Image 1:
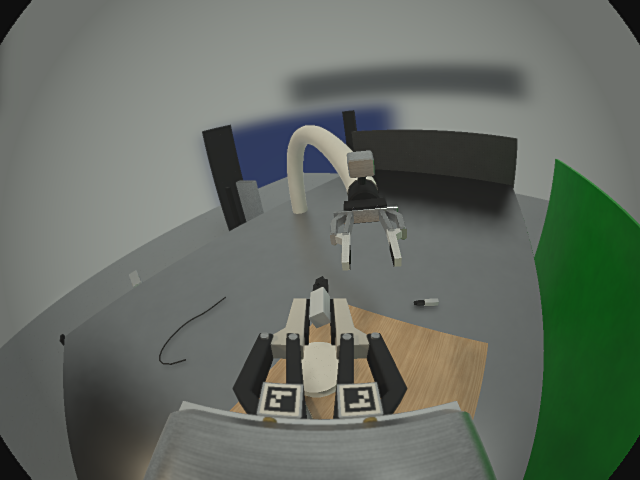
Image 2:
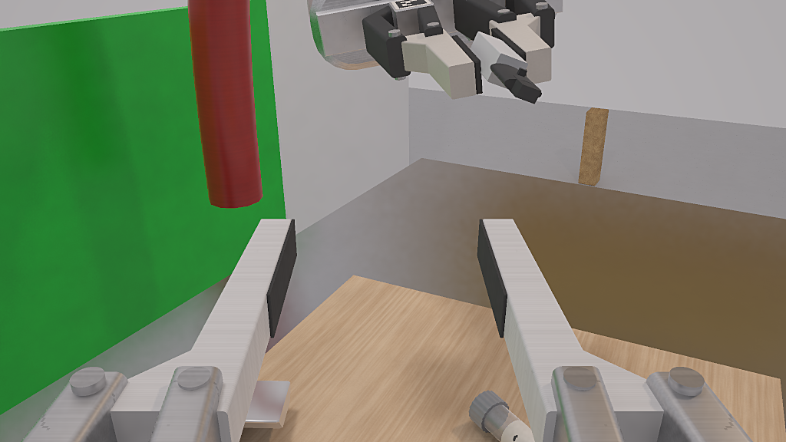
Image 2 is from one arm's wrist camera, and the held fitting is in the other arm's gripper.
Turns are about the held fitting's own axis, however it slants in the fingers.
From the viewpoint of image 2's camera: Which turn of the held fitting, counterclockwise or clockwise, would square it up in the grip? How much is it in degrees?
30° counterclockwise

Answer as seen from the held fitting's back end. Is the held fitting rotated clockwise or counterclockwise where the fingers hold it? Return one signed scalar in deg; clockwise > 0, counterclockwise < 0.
-30

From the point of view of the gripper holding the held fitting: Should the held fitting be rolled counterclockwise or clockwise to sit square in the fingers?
clockwise

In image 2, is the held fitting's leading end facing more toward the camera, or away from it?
toward
